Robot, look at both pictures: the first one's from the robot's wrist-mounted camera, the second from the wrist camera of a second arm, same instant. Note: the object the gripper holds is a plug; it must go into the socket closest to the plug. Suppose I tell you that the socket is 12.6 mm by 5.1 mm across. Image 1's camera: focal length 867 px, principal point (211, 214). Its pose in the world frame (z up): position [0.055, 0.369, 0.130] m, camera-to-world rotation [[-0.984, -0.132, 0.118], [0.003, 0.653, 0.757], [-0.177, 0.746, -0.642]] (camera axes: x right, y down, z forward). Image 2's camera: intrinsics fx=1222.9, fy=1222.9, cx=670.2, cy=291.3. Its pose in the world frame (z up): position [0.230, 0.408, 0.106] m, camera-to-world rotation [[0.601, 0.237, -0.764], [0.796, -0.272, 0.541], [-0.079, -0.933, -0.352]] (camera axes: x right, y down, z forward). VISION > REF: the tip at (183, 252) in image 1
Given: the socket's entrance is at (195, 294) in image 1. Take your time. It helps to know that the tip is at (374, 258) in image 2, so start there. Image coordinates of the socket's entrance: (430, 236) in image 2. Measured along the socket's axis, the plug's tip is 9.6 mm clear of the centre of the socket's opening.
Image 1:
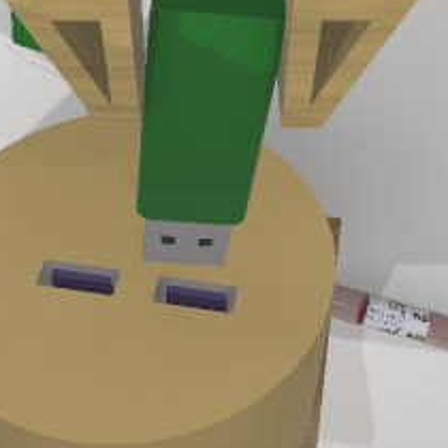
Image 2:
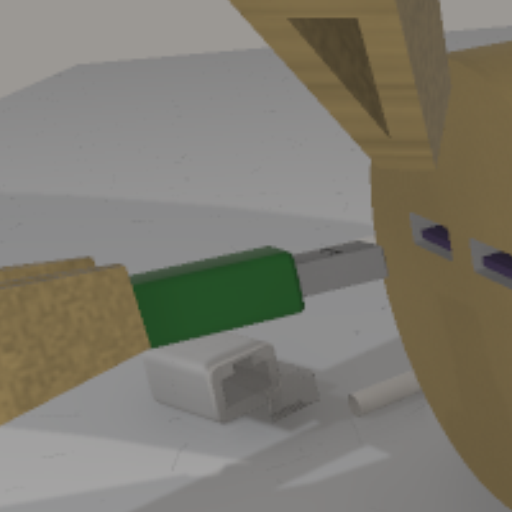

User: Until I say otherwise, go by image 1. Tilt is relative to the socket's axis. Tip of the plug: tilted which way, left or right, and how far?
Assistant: 6° to the left
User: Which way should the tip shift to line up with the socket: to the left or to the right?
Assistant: right
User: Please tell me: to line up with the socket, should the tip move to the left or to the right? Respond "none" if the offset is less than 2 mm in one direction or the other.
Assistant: none
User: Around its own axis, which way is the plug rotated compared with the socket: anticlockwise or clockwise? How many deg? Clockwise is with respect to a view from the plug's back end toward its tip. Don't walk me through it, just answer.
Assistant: 10° anticlockwise
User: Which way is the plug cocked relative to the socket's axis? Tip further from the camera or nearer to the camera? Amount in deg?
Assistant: 2° further
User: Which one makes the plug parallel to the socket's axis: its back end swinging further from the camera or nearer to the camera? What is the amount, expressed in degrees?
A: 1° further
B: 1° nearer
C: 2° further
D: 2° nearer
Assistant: C
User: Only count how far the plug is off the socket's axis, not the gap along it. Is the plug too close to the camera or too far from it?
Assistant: Too far
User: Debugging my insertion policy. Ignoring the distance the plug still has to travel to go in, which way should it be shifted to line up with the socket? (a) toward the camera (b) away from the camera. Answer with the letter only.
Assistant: a
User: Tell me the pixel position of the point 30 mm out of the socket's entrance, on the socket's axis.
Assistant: (191, 158)
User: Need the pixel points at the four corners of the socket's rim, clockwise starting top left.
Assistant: (159, 275), (237, 286), (232, 313), (152, 301)
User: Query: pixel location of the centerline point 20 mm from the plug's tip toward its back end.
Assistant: (196, 161)
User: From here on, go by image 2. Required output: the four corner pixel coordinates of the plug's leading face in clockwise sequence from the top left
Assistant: (359, 239), (382, 245), (389, 277), (366, 270)
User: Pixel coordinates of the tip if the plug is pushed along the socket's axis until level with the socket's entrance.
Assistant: (436, 240)
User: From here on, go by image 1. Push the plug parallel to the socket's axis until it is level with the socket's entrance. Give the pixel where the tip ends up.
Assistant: (185, 290)
